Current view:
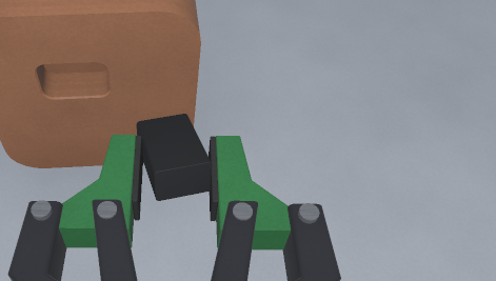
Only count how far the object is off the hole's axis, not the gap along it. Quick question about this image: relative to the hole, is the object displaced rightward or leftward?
It's displaced rightward.

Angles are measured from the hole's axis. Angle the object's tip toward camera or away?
toward

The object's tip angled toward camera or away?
away

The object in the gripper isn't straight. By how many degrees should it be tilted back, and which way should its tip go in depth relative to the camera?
20°, tip toward the camera

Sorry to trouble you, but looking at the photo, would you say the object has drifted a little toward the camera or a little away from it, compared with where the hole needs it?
away

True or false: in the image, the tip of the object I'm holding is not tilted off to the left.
False

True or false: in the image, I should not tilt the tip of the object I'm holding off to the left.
True
